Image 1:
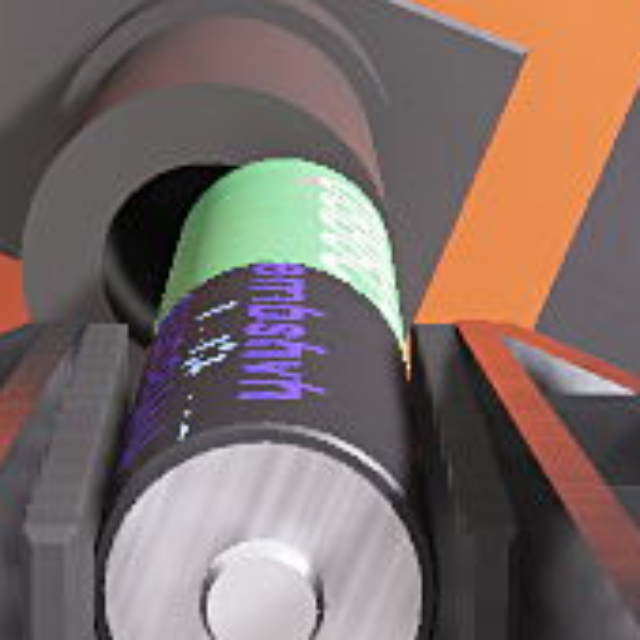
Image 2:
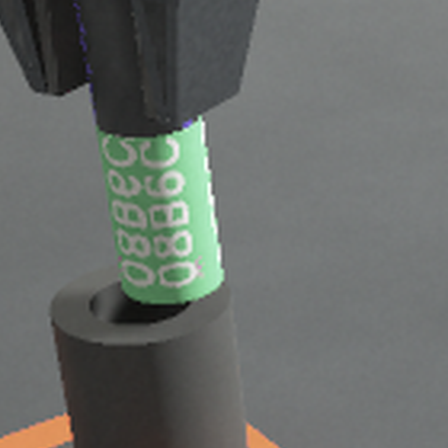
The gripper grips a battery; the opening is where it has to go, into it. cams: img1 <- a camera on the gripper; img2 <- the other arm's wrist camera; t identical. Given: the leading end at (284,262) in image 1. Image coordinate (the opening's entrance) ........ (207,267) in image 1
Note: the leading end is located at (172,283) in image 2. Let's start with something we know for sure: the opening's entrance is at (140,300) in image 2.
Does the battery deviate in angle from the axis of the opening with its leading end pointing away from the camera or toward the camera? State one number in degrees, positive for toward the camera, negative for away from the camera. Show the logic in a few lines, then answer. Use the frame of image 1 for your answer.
If it were straight, the battery would be seen about 16° from end-on
It's seen about 16° from end-on
Its tail end leans 16 - 16 = 0°
Final answer: 0
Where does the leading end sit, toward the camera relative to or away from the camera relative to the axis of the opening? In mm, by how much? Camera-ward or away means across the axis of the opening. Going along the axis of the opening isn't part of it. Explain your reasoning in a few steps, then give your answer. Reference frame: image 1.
Image 1: leading end at (284,262), opening at (207,267)
Image 2: leading end at (172,283), opening at (140,300)
Let g be the gap along the axis, d the offset away from image 1's camera, and s the offset to the right in image 1
s ≈ 5.1 mm
In image 1 it looks -1.1 mm out along the axis: 0.27 g + 0.96 d - 0.07 s = -1.1
In image 2 it looks 2.0 mm out along the axis: 0.89 g - 0.31 d - 0.34 s = 2.0
Solving: g = 3.6 mm, d = -1.8 mm
Final answer: Toward, 1.8 mm
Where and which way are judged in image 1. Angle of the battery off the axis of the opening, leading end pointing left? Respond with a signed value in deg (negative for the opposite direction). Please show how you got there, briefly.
Leading end at (284,262)
50 mm back along its center line: (262,595)
If it were straight, that would be at (280,595)
The difference has a component of 17.4 px left
At about 24.7 px/mm, that's 17.4 / 24.7 = 0.7 mm
Its tail end leans asin(0.7 / 50) = 1° that way, so its leading end points right
Final answer: -1
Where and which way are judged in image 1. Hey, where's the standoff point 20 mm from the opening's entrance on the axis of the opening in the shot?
(192,361)
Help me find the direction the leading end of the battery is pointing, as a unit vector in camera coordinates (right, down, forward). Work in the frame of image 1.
[0.02, -0.14, 0.99]
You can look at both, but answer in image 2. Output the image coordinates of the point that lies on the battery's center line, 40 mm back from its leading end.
(133,15)
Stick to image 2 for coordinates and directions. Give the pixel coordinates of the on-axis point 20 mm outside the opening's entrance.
(122,174)
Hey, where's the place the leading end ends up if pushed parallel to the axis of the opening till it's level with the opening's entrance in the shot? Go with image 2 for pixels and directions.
(175,305)
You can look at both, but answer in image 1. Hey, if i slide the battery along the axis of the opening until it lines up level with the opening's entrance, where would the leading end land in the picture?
(284,248)
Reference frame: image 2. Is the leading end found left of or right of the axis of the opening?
Right
